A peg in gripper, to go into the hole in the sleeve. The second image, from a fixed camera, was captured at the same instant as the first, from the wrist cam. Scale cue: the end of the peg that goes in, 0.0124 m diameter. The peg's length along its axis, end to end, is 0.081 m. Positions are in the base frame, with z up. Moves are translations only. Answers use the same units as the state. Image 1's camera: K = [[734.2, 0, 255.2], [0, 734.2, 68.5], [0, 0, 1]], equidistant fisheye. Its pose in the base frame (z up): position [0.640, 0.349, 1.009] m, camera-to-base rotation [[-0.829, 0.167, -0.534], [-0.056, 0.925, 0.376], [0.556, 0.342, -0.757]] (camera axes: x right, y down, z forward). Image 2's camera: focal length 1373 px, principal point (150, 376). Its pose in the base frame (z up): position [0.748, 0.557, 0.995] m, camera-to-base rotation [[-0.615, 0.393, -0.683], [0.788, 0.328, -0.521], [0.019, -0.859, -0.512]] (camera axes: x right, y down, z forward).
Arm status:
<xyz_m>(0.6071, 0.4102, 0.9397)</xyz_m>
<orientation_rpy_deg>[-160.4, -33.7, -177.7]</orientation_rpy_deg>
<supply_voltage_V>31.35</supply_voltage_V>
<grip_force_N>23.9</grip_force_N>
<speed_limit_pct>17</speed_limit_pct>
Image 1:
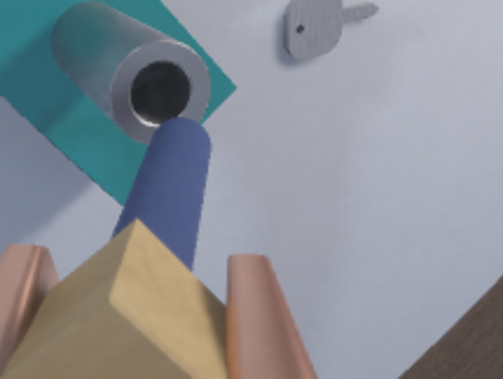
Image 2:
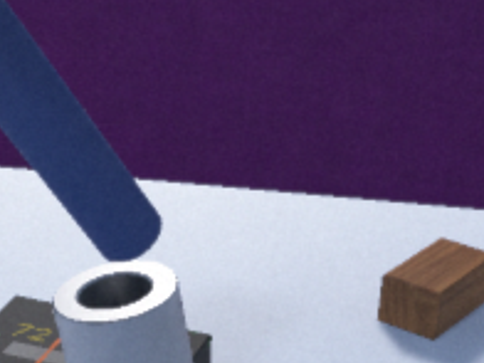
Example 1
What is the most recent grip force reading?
23.9 N

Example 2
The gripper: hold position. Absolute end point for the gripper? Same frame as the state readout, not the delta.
(0.6071, 0.4102, 0.9397)

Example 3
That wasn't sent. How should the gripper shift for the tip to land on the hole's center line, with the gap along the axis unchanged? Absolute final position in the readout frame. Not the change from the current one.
(0.6060, 0.4026, 0.9387)
